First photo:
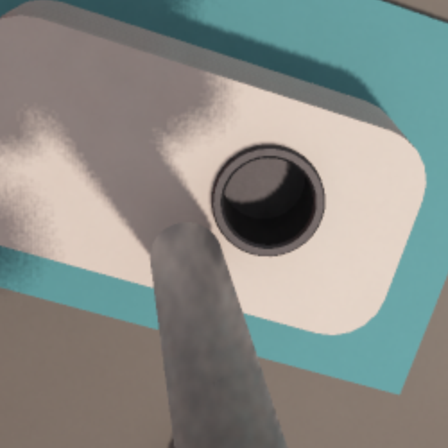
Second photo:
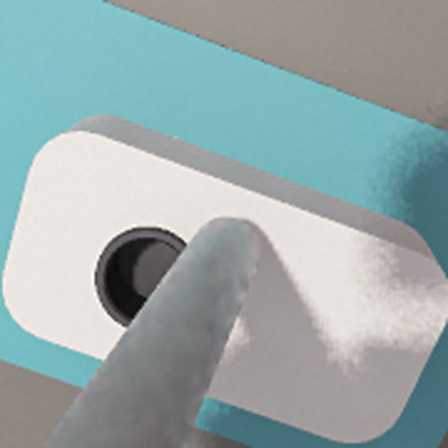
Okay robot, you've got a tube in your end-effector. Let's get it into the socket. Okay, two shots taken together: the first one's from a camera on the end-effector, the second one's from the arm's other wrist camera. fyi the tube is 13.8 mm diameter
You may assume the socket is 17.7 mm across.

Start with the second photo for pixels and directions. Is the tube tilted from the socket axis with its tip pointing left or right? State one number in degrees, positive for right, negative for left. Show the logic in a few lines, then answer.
Tip at [225, 252]
50 mm back along its center line: [184, 327]
If it were straight, that would be at [211, 329]
The difference has a component of 27.5 px left
At about 6.58 px/mm, that's 27.5 / 6.58 = 4.2 mm
Its back end leans asin(4.2 / 50) = 5° that way, so its tip points right
Answer: +5
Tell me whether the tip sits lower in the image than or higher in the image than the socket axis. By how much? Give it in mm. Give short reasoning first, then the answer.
Tip at [225, 252], socket at [147, 282]
Gap along the axis ≈ 6.8 mm
Pushed straight in, it lands at [227, 244]
Its miss has a component of 39.8 px up in the image
Scale that way ≈ 4.84 px/mm
Offset = 39.8 / 4.84 = 8.2 mm
Answer: Higher, 8.2 mm
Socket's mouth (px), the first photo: [268, 203]
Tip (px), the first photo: [186, 257]
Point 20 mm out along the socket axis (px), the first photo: [275, 233]
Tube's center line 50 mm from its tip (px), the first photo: [210, 363]
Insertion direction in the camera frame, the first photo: [-0.09, -0.37, 0.93]
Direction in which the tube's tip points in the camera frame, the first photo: [-0.17, -0.36, 0.92]
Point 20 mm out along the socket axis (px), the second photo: [135, 310]
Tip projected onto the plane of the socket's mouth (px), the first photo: [186, 245]
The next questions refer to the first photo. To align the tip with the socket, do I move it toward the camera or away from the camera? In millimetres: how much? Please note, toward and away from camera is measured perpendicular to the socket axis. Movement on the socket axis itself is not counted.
Toward, 7.4 mm
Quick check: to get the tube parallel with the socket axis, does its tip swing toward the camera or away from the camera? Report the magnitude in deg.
0°
